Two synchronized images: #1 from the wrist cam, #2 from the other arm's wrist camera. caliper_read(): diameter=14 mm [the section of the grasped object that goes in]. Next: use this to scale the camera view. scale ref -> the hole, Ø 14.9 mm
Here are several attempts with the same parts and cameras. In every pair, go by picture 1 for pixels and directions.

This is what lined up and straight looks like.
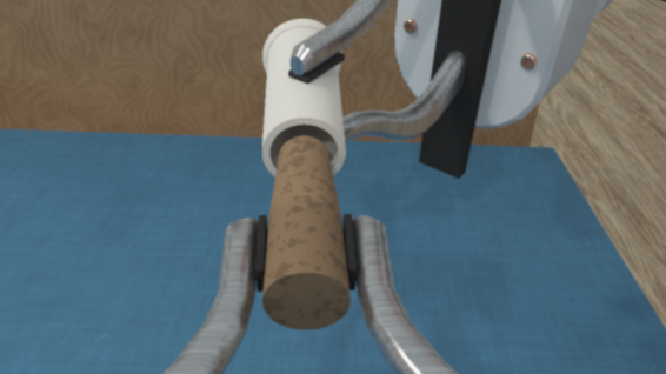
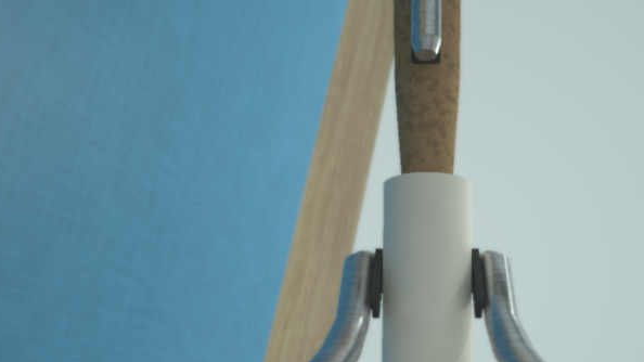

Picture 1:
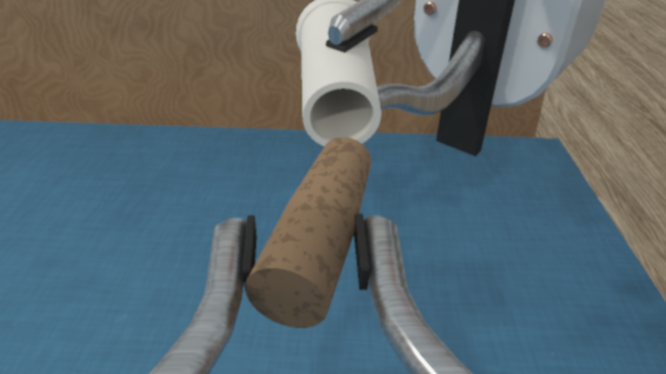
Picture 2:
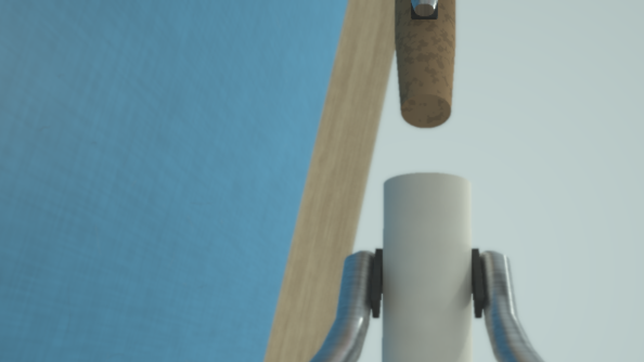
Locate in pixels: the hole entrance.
(341, 116)

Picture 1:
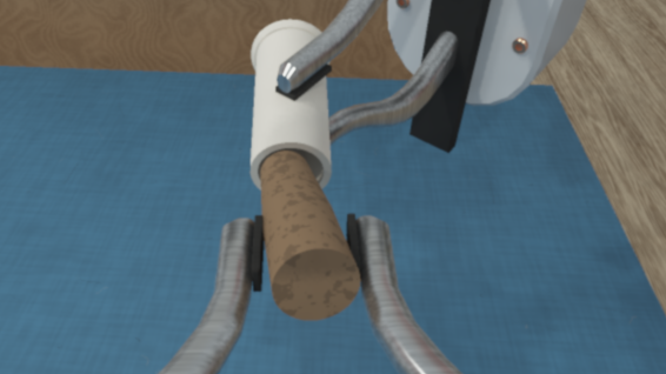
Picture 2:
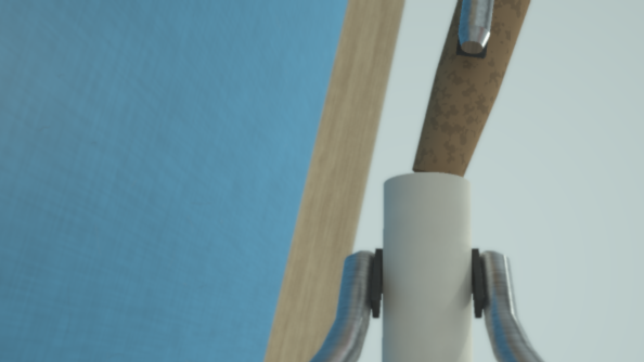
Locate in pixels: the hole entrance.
(290, 172)

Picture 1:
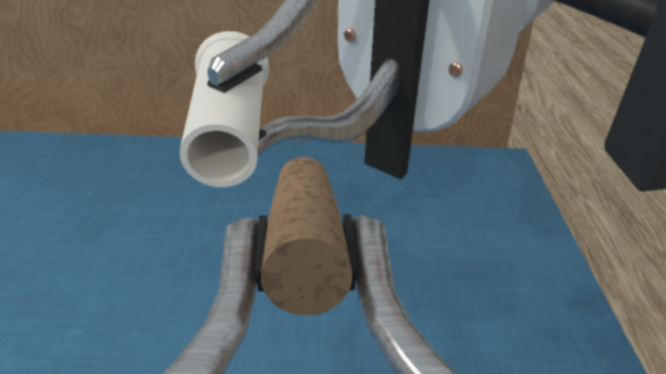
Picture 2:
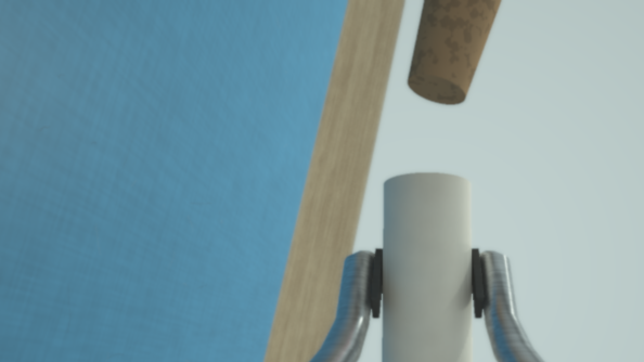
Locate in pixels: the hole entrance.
(218, 157)

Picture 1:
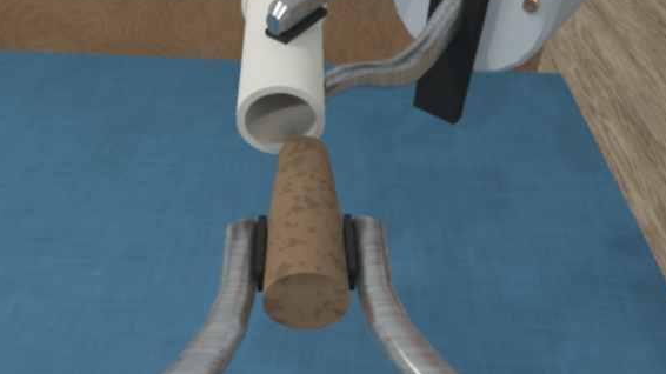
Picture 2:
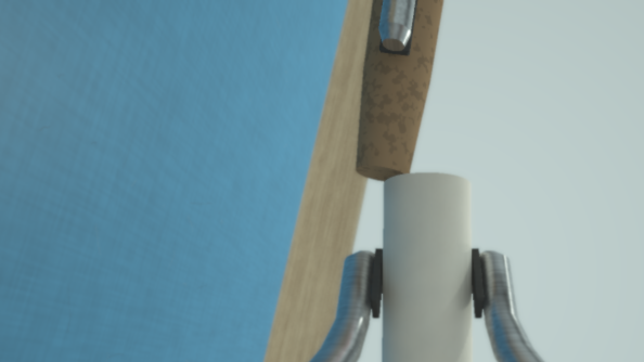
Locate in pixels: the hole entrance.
(280, 122)
